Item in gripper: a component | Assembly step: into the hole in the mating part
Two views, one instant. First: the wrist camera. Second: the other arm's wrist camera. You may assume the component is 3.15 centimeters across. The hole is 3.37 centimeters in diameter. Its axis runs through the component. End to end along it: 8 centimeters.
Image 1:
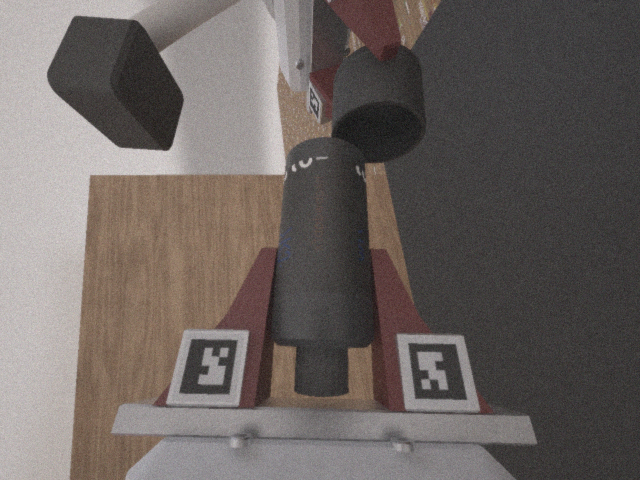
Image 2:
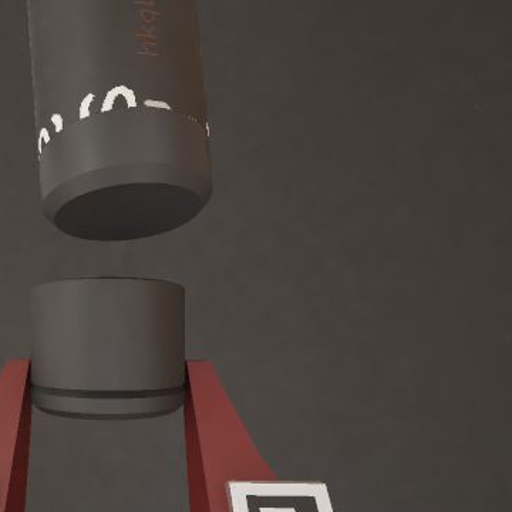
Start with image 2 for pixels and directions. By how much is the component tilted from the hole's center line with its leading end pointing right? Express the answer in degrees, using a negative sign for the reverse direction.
+4.6
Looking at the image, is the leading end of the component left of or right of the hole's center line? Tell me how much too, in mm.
right, 4 mm
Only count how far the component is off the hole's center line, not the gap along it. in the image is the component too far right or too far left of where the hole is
too far right
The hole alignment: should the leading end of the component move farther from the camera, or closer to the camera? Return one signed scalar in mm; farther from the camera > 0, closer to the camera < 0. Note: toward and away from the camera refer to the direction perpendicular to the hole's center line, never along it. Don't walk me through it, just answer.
+20
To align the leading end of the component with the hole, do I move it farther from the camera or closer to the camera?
farther
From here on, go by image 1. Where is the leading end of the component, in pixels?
(325, 162)
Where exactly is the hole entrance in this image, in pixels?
(376, 137)
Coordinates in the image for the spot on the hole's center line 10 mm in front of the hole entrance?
(377, 159)
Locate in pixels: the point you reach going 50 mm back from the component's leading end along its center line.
(323, 285)
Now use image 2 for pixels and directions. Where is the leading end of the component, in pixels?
(126, 217)
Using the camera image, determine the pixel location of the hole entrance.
(107, 290)
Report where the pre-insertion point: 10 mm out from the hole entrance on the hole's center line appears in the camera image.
(107, 250)
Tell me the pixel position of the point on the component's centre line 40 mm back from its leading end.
(110, 12)
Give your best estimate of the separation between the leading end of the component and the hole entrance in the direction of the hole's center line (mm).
11 mm
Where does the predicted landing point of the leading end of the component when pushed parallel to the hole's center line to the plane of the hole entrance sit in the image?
(126, 274)
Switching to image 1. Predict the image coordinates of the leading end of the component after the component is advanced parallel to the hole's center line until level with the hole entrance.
(326, 139)
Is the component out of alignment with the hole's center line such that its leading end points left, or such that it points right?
left
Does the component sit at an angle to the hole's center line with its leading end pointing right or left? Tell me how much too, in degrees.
left, 2.1°
